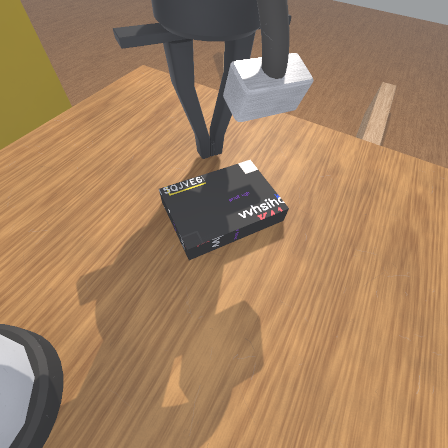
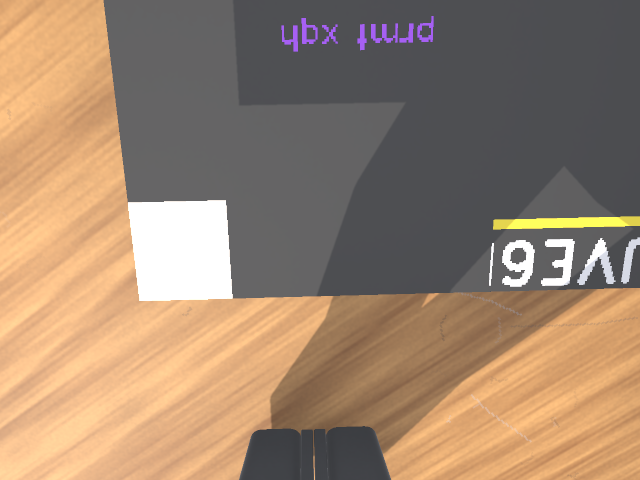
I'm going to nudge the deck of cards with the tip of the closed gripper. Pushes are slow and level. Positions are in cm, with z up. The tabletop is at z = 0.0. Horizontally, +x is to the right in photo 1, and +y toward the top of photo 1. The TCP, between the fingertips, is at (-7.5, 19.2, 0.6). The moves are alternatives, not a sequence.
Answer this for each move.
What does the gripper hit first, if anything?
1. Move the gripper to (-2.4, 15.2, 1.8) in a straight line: The deck of cards
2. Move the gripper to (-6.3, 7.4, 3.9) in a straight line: The deck of cards
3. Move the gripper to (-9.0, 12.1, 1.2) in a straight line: The deck of cards
